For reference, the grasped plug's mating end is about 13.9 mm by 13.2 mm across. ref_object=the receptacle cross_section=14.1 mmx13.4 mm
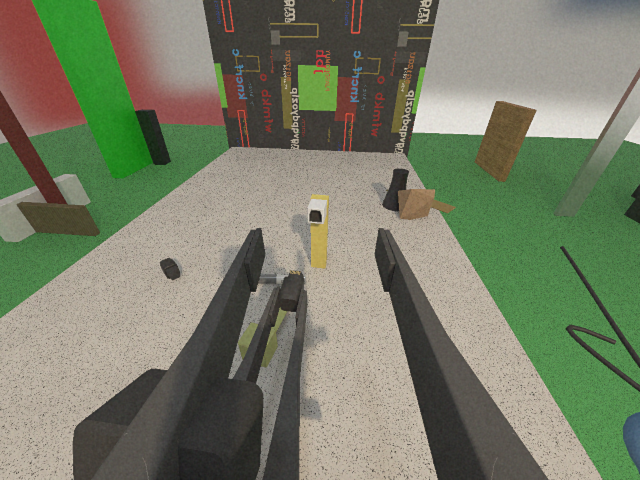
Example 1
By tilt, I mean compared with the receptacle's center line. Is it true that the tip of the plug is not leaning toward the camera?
No
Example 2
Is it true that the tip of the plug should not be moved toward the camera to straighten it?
Yes
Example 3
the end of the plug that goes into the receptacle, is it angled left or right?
left
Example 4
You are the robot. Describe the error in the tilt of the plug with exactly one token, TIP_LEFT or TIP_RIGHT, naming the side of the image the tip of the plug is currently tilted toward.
TIP_LEFT
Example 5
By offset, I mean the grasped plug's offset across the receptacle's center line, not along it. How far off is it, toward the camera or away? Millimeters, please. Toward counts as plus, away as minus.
-9 mm
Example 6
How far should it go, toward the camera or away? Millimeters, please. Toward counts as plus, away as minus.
+9 mm
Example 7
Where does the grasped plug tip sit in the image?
(296, 275)
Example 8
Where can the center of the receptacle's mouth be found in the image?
(315, 216)
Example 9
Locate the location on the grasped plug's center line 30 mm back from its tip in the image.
(288, 304)
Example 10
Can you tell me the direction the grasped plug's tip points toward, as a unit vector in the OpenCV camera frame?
[0.12, -0.66, 0.74]
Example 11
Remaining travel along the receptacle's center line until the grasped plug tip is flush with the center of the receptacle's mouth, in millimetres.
91 mm
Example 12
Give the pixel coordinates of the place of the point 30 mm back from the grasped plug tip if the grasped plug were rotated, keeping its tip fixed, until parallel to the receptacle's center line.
(286, 301)
